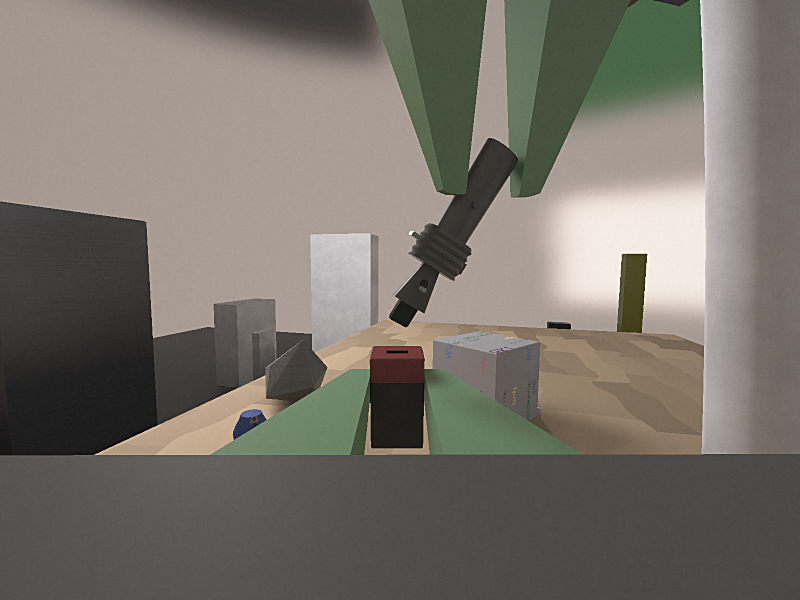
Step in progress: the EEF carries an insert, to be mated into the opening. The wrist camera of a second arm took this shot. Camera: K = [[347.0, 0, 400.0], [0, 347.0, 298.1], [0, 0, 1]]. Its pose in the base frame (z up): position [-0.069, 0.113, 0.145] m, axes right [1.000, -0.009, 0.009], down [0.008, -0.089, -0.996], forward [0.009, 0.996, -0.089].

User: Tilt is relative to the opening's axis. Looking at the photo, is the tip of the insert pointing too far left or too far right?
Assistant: It's pointing too far left.

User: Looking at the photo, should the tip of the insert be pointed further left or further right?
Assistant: It should be pointed further right.

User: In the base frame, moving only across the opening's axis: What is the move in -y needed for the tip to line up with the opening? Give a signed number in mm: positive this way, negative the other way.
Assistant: -2.6

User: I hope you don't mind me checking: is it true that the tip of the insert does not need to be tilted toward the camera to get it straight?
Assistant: Yes

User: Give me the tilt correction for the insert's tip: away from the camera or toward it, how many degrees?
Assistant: Away from the camera, 6°

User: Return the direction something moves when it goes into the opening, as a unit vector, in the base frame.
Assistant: [0.01, 0.10, -1.00]

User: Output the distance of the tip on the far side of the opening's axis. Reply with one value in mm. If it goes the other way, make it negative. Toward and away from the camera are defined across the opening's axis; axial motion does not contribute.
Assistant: -2.6

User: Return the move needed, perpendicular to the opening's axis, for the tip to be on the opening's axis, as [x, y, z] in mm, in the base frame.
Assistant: [0.0, 2.6, 0.3]

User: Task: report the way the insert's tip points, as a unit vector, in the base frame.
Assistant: [-0.51, 0.00, -0.86]

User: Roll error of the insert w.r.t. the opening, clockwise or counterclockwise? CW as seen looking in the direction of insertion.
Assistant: counterclockwise

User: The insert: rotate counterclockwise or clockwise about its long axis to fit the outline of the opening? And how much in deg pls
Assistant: clockwise, 15 degrees
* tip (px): (397, 322)
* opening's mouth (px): (397, 352)
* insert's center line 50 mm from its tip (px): (488, 174)
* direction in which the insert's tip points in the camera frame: [-0.52, 0.85, 0.07]
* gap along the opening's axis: 10.0 mm
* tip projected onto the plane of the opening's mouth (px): (397, 354)
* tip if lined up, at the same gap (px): (397, 320)
